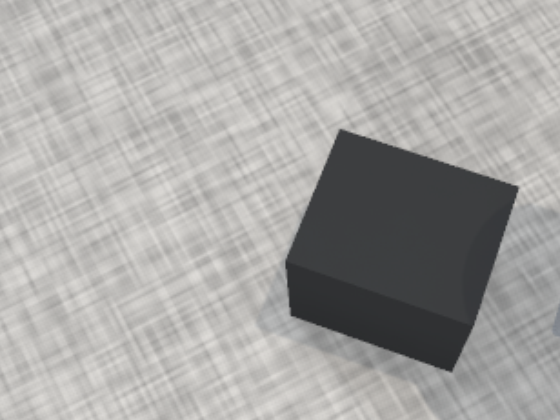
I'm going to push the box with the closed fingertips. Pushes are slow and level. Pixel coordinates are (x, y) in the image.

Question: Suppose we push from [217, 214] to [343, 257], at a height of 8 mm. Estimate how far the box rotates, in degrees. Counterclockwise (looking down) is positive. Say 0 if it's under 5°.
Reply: 0
